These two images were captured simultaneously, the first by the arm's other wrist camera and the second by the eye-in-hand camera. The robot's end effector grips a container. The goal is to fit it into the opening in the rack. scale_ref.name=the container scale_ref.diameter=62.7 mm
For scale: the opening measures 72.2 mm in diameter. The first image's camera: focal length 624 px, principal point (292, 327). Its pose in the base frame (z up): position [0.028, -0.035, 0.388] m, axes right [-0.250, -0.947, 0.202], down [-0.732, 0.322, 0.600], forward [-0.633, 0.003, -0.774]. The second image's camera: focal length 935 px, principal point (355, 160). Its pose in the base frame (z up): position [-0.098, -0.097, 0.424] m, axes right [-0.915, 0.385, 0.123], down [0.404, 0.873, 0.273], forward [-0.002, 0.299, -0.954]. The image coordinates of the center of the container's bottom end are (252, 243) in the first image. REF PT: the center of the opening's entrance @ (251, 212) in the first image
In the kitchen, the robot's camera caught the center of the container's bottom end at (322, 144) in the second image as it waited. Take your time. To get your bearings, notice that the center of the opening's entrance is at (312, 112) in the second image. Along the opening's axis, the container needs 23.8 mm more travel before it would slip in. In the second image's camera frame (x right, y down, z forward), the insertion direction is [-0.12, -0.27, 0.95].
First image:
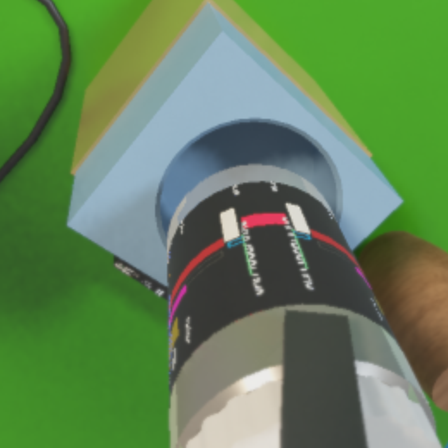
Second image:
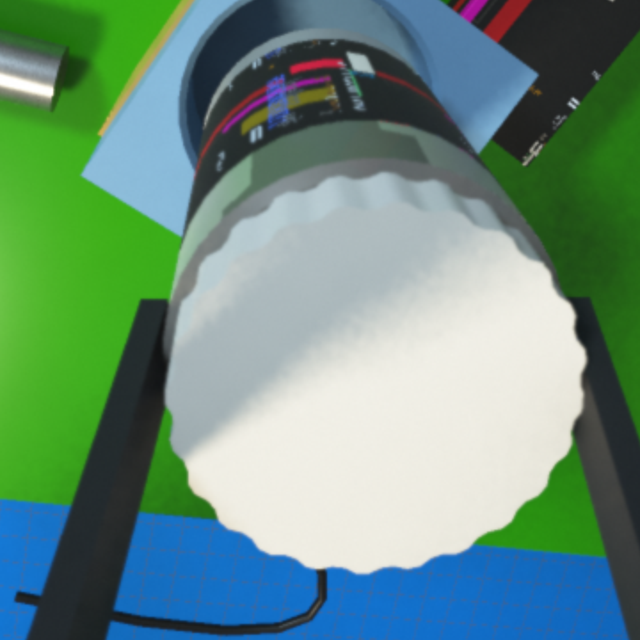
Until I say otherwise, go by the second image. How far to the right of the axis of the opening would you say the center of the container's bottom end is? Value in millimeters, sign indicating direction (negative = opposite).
+0.8
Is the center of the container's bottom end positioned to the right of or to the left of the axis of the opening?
right
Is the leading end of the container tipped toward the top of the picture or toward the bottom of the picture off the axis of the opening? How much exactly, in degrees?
up, 2 degrees
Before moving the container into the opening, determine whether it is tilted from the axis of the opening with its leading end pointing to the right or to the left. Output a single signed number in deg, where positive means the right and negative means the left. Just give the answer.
+1
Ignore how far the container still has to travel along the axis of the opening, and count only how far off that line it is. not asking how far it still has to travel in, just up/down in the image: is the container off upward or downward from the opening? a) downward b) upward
a
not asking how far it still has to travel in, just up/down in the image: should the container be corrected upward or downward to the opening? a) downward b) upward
b
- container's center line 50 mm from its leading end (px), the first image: (271, 320)
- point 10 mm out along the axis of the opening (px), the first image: (255, 224)
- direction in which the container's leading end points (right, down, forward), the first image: [-0.17, -0.58, 0.80]
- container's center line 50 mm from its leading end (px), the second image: (338, 212)
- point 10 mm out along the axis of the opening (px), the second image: (315, 120)
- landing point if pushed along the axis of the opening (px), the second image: (315, 122)
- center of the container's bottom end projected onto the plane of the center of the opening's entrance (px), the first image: (243, 214)
